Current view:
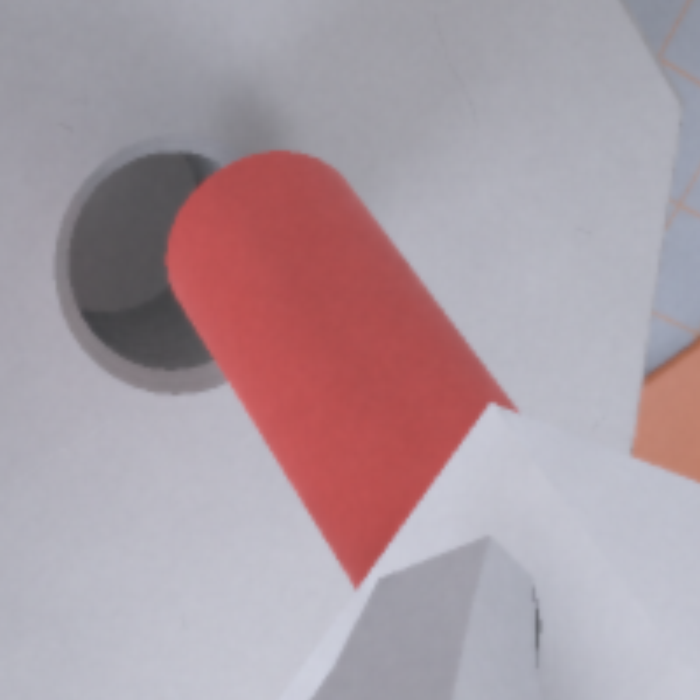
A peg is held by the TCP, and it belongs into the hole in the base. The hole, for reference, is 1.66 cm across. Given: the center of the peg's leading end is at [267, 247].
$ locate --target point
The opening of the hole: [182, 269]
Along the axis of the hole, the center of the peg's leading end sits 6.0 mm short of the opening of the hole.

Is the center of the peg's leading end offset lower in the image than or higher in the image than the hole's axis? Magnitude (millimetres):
2.5 mm higher
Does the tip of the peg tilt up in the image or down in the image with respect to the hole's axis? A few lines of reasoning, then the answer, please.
Tip at [267, 247]
30 mm back along its center line: [439, 502]
If it were straight, that would be at [460, 370]
The difference has a component of 135.5 px down in the image
At about 14.84 px/mm, that's 135.5 / 14.84 = 9.1 mm
Its back end leans asin(9.1 / 30) = 18° that way, so its tip points up in the image
So: Up
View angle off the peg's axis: 39 degrees
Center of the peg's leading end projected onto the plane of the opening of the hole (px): [235, 227]
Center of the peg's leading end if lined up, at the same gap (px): [212, 290]
